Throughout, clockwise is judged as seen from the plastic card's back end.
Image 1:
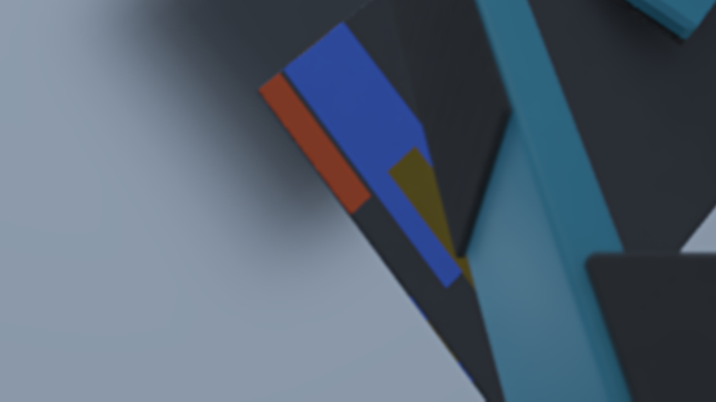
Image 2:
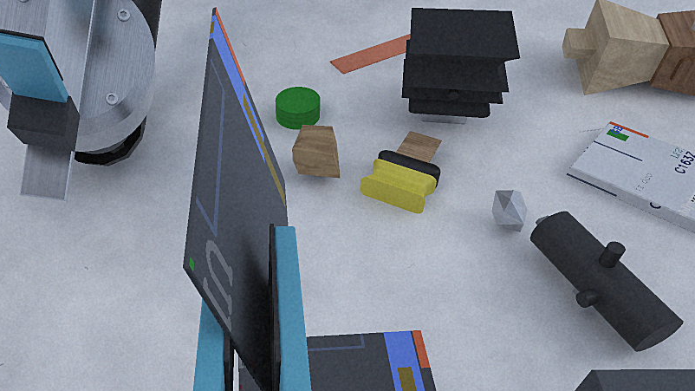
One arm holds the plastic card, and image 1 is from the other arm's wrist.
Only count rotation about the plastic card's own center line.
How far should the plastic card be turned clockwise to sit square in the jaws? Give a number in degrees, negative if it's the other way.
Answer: 19.7
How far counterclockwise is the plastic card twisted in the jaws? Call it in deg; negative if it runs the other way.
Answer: 19.7
